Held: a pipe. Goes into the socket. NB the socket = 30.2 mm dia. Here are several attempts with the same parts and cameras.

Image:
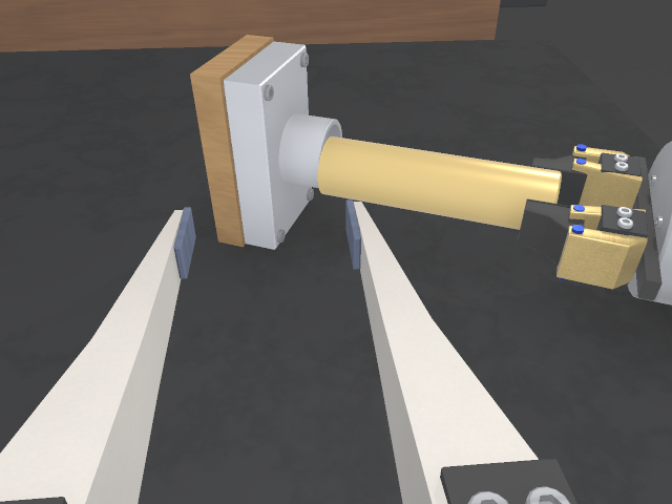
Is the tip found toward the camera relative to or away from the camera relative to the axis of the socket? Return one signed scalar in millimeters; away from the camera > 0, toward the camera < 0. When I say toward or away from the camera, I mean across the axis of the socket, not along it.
-3.2
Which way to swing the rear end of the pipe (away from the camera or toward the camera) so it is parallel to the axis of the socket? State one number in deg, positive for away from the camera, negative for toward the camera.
0.0
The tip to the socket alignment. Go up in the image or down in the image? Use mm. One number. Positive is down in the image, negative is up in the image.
-5.5
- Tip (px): (327, 165)

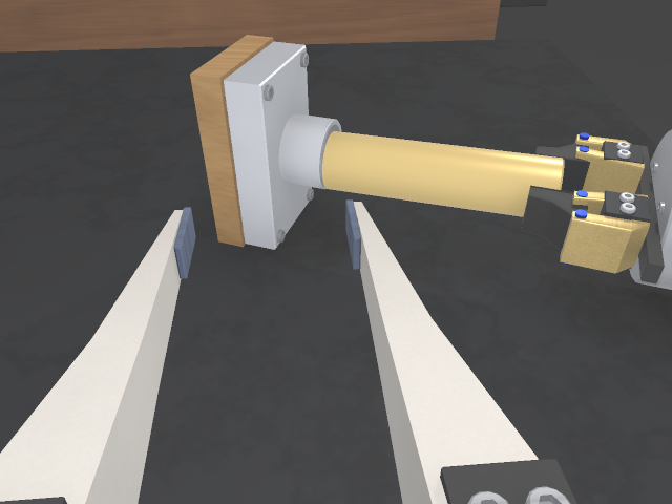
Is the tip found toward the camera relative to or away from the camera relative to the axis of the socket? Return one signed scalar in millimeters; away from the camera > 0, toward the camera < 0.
-0.6
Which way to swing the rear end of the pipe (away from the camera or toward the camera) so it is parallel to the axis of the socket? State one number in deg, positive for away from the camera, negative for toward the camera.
-1.1
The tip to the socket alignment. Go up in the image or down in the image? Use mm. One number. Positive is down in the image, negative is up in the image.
-2.7
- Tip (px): (331, 160)

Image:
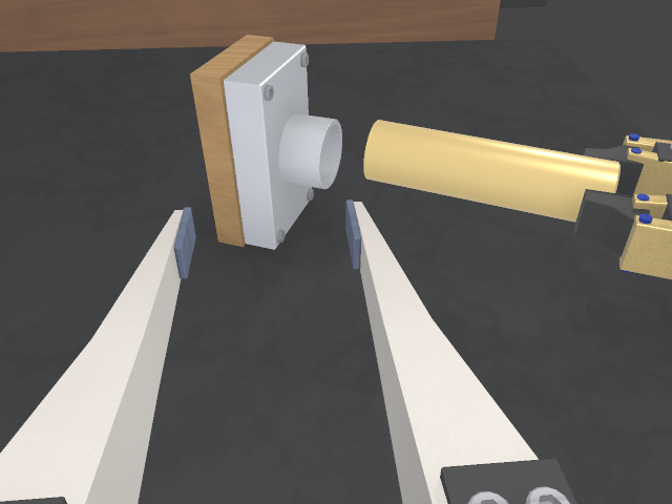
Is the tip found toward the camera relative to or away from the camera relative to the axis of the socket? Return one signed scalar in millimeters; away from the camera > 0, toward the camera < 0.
-3.1
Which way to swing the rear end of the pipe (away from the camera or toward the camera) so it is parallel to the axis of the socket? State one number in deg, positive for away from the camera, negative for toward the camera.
1.5
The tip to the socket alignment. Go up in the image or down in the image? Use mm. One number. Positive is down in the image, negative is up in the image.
5.6
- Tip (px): (373, 149)

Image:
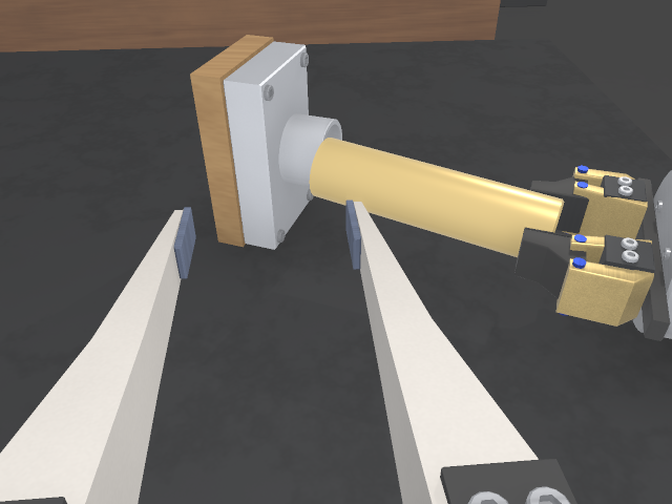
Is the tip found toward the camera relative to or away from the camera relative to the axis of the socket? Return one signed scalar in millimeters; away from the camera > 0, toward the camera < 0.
-15.5
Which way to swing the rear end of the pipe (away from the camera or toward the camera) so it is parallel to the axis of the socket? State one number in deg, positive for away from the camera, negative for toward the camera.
3.3
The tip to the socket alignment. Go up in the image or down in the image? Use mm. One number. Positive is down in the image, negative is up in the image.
-6.6
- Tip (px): (323, 167)

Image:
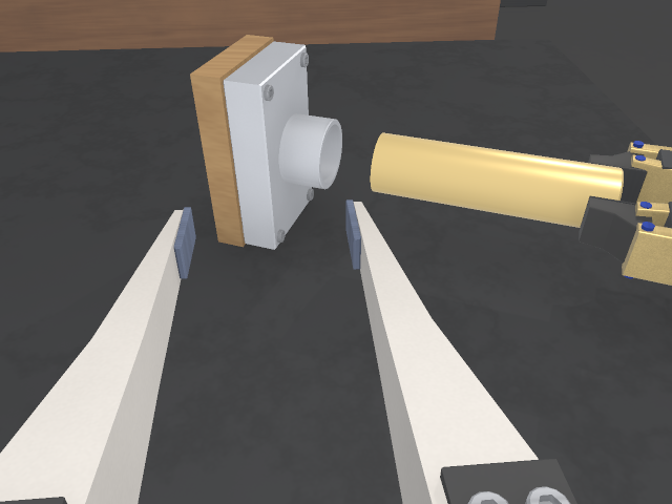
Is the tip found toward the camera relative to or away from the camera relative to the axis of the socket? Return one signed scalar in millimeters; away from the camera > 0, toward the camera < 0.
0.0
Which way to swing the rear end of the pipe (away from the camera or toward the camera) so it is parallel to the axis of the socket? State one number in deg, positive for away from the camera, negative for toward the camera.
0.0
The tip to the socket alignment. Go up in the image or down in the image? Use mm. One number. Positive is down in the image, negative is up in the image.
0.0
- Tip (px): (378, 162)

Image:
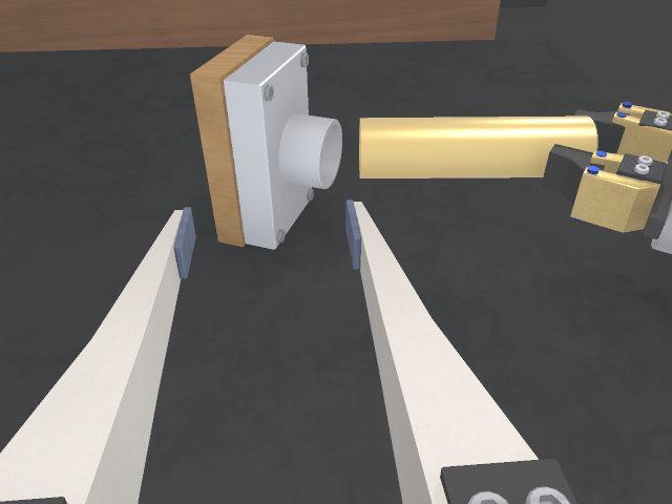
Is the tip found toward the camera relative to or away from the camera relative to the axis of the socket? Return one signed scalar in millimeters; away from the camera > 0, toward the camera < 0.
-7.0
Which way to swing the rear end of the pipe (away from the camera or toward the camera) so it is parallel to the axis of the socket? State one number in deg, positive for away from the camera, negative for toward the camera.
-16.4
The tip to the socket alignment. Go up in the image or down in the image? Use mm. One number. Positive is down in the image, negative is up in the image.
5.2
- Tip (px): (359, 148)
